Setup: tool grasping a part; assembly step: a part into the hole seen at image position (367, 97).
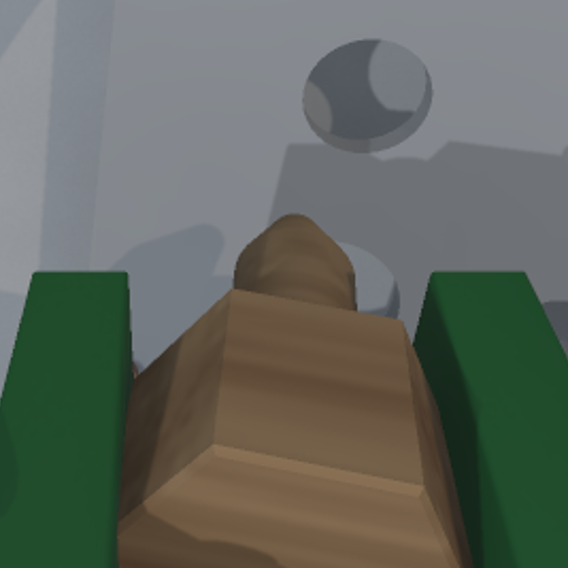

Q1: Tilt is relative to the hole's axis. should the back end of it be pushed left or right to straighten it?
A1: right
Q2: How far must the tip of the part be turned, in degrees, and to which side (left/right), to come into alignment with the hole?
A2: 6 degrees, left
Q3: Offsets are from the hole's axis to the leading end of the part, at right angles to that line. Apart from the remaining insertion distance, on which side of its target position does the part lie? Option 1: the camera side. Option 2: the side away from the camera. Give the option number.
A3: 2
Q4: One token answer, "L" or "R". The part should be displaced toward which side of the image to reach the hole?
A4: R
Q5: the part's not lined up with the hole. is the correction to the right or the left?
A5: to the right
